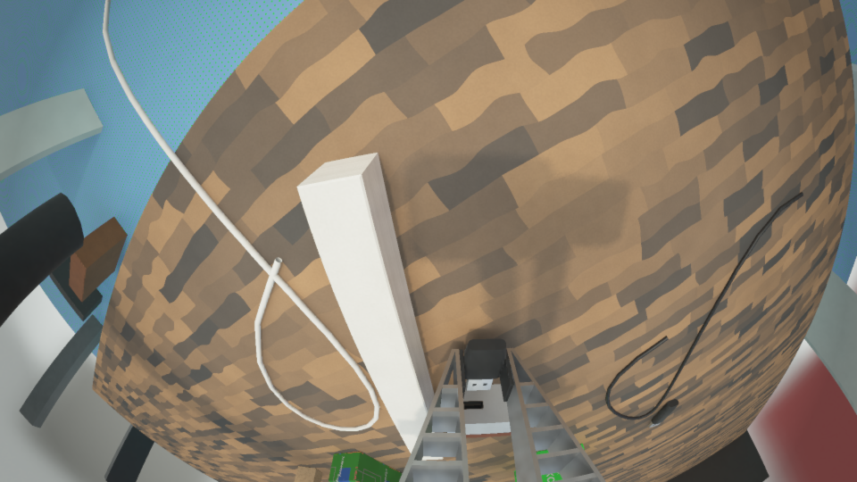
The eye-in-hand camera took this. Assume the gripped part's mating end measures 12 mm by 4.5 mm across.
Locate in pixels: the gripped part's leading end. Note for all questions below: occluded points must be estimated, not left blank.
(478, 386)
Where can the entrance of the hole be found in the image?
(471, 405)
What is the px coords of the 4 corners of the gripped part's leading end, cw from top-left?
(465, 383), (489, 382), (490, 389), (466, 390)
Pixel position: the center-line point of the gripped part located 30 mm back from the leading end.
(485, 351)
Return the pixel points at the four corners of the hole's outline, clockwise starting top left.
(460, 401), (482, 401), (483, 408), (460, 409)
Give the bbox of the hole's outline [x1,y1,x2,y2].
[460, 401, 483, 409]
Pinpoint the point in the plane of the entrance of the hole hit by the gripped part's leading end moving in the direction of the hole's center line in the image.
(473, 405)
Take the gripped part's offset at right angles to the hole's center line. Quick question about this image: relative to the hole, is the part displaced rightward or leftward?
It's displaced rightward.
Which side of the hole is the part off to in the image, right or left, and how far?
Right, 0.9 mm
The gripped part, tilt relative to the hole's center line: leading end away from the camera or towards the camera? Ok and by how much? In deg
Away, 3°
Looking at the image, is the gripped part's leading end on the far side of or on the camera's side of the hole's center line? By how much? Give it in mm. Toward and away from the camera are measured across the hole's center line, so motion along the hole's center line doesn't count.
Far side, 0.3 mm
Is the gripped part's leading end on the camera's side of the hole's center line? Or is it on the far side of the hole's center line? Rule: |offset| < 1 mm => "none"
none
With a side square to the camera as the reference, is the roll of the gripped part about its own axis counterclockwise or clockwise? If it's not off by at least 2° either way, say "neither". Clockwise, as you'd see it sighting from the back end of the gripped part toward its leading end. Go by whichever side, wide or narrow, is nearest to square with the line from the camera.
Counterclockwise
